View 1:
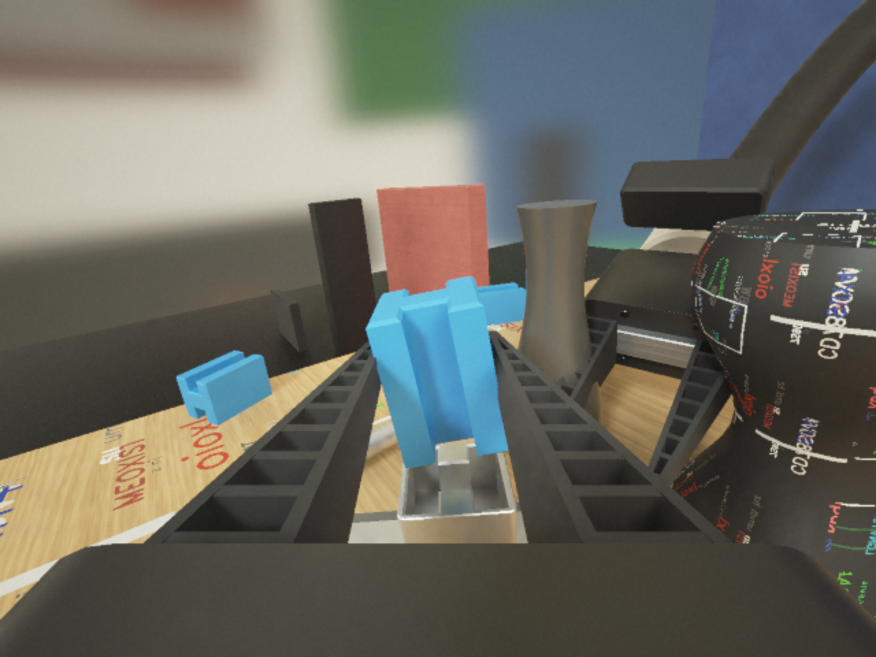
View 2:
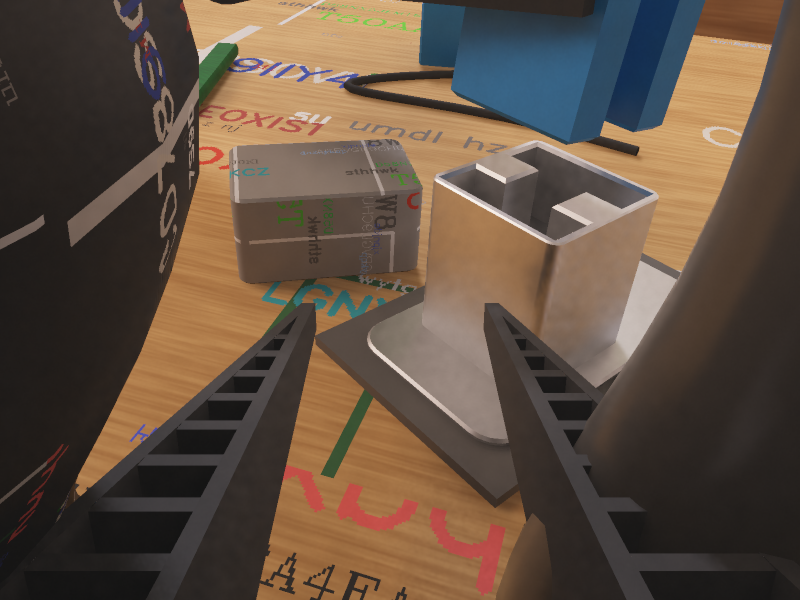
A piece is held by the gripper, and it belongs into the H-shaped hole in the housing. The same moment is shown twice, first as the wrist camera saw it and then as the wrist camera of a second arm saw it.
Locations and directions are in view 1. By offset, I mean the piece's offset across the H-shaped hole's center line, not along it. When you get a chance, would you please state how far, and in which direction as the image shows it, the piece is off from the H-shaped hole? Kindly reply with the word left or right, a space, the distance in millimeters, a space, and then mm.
right 1.6 mm
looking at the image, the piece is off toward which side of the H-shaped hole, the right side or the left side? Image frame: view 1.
the right side
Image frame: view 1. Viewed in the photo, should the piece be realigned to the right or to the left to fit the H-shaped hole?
Left
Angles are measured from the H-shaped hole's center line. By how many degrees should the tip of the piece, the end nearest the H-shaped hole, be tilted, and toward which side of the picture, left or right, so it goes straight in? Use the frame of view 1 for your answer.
7° to the left
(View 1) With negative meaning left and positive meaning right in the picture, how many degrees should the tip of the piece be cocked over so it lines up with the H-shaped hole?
-7°
